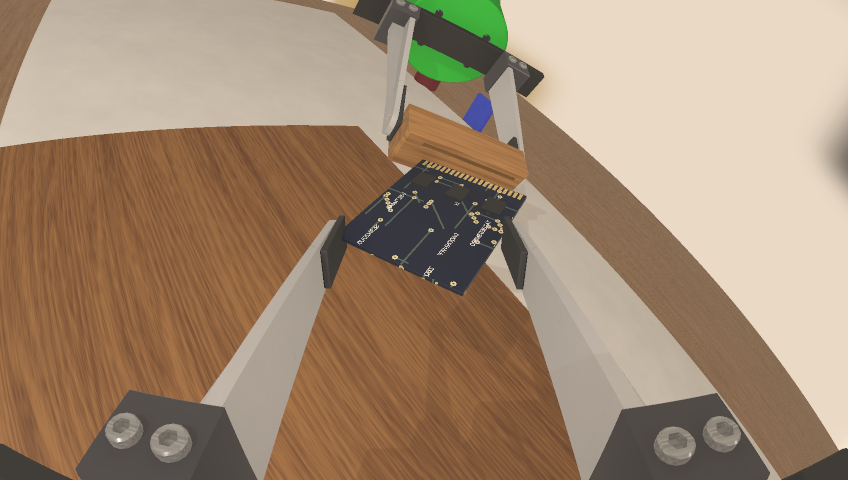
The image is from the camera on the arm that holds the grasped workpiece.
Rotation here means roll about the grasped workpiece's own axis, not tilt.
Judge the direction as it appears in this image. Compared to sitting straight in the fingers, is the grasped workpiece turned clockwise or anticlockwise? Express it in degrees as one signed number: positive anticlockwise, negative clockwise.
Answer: -3
